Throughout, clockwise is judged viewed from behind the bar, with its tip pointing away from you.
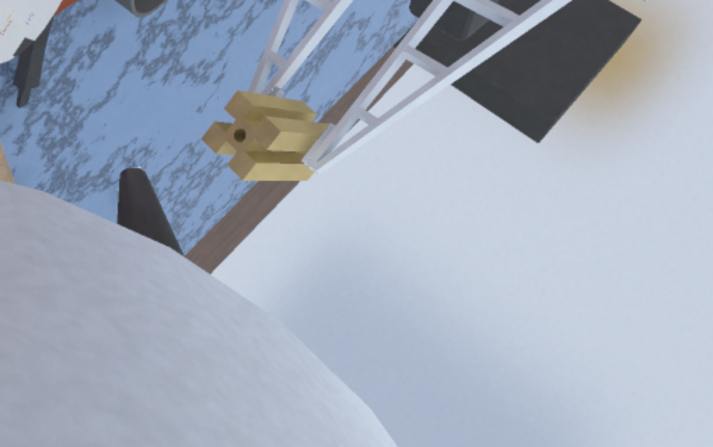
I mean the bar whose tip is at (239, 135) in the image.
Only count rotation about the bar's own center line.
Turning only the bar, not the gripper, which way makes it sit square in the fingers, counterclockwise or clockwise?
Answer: Clockwise

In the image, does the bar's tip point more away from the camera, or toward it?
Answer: Toward
